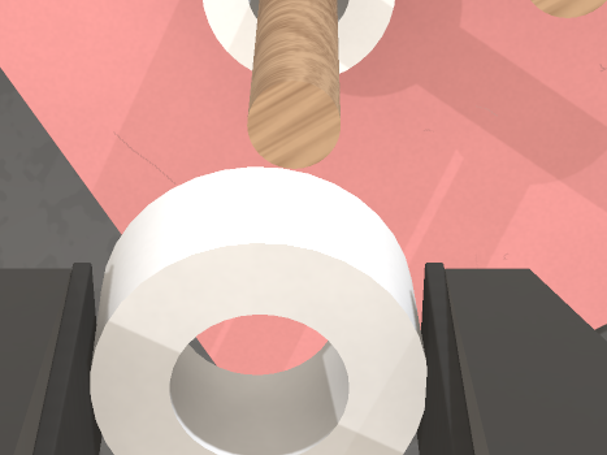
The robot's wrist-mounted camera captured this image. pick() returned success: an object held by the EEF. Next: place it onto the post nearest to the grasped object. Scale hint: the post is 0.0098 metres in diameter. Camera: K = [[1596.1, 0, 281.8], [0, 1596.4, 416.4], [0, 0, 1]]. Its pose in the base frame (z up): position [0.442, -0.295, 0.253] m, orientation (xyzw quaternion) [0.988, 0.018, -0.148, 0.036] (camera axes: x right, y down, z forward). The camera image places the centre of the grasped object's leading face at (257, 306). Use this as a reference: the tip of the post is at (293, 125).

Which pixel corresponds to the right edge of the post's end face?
(340, 127)

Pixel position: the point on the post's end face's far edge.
(291, 168)

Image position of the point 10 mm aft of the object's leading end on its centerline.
(259, 375)

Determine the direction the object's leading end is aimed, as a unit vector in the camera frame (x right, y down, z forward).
[-0.03, -0.58, 0.81]

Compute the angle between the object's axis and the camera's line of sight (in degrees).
32

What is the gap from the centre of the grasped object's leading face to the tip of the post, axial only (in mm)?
44.7

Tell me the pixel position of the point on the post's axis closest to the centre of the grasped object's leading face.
(286, 337)

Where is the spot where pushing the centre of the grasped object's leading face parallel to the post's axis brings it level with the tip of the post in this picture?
(271, 99)

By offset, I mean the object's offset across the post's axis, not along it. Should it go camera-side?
No.

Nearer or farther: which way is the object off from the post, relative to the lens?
Nearer

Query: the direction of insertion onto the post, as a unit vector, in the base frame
[-0.25, 0.47, -0.84]

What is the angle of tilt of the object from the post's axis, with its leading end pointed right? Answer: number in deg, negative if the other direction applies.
-3

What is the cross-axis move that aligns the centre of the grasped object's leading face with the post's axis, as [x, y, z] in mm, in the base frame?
[1.9, -2.5, -2.0]

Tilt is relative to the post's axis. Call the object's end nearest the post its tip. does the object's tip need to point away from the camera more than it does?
yes

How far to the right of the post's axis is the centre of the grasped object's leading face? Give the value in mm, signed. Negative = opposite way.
-2.5

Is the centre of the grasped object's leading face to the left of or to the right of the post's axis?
Left
